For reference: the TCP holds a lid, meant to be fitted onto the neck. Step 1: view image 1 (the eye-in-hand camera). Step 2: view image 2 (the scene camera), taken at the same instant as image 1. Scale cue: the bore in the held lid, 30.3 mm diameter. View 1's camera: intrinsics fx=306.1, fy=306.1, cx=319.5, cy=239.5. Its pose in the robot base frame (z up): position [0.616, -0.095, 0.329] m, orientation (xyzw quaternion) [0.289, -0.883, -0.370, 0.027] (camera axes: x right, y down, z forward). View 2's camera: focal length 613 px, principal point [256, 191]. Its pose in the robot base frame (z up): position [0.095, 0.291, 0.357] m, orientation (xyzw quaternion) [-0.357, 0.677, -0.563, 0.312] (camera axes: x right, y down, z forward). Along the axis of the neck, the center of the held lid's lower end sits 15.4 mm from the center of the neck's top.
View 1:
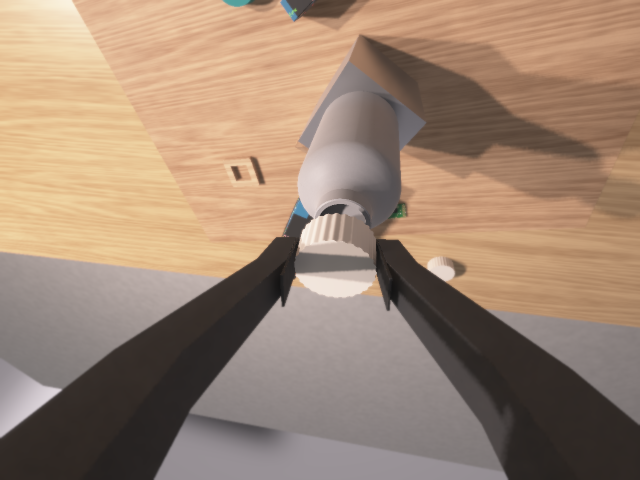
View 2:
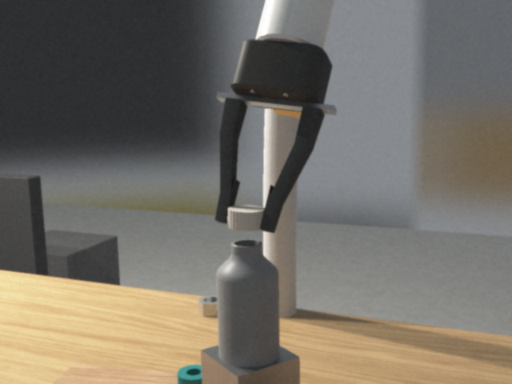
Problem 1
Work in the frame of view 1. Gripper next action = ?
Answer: It's lined up and straight, so guide it straight on.
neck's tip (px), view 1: [342, 223]
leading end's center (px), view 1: [338, 243]
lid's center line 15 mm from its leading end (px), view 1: [335, 267]
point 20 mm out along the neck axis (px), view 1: [337, 251]
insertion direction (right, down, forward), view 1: [0.17, -0.67, 0.73]
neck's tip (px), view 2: [246, 242]
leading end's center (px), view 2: [246, 226]
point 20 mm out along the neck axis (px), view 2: [246, 222]
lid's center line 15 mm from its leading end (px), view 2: [246, 211]
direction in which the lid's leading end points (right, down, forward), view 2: [-0.02, 0.99, 0.17]
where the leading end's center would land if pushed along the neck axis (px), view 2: [246, 242]
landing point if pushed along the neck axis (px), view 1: [341, 223]
